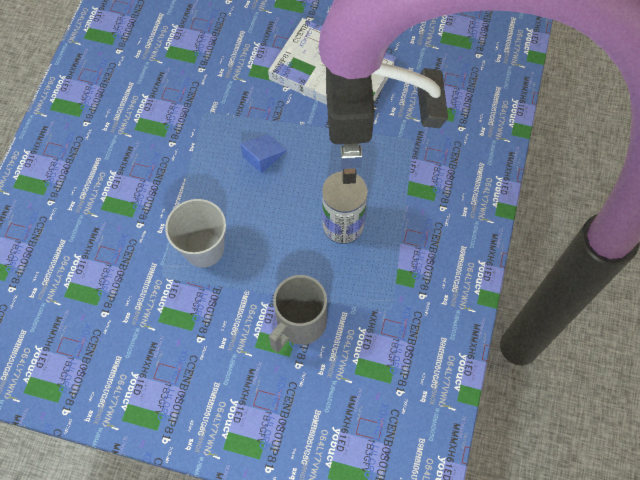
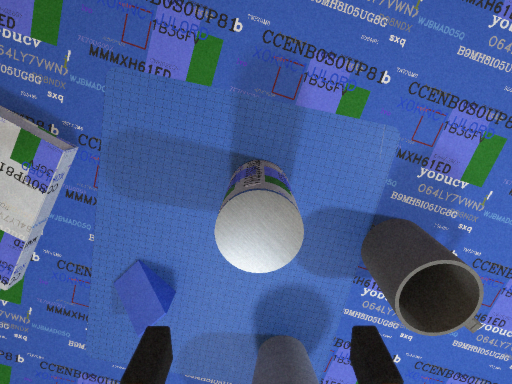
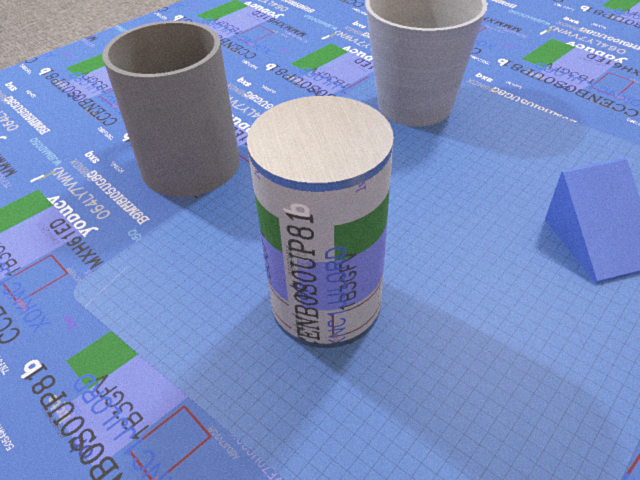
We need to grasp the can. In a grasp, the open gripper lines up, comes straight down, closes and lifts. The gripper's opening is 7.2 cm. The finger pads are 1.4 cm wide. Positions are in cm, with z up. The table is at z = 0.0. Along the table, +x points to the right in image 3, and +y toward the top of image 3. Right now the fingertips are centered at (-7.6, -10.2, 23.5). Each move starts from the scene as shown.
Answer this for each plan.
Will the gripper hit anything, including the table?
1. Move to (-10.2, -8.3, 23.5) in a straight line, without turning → No.
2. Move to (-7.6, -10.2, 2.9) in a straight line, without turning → Yes.
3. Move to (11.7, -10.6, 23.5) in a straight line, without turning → No.
